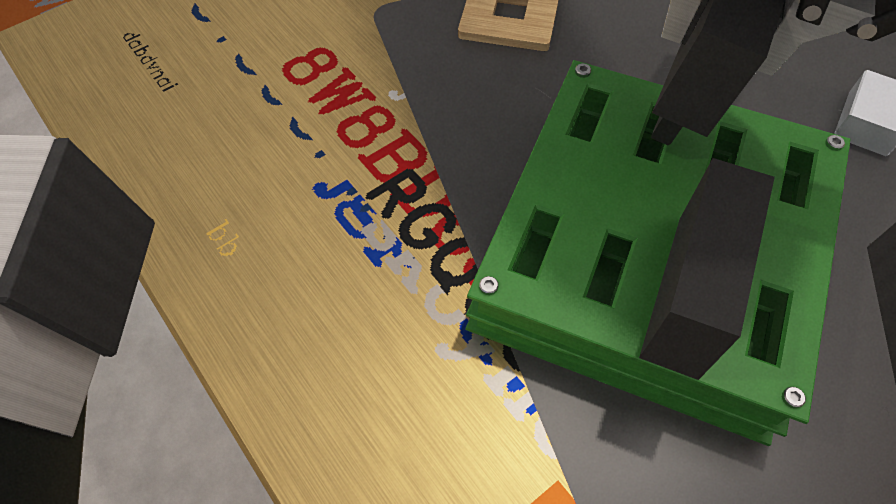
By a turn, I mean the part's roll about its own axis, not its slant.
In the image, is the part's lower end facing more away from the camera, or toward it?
Away

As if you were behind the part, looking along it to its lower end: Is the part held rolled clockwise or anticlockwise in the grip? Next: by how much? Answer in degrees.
2.8° clockwise
